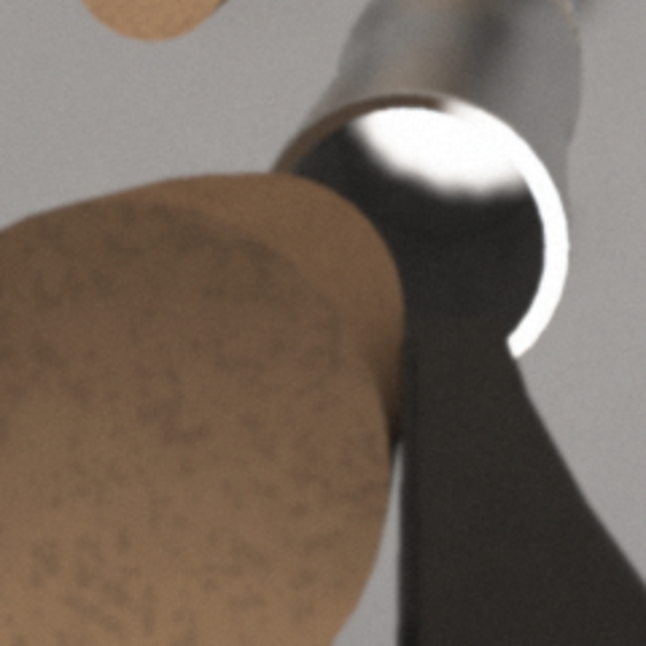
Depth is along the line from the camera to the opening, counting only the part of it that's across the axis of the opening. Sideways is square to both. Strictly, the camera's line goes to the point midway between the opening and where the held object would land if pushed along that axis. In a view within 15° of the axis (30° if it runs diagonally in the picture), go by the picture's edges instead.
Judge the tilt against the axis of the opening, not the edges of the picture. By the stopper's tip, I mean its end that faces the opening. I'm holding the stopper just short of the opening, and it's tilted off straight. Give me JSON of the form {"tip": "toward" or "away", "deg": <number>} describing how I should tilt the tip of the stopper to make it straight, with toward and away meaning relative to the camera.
{"tip": "toward", "deg": 10.3}
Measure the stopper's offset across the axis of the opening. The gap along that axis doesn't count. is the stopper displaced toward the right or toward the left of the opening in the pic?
toward the left
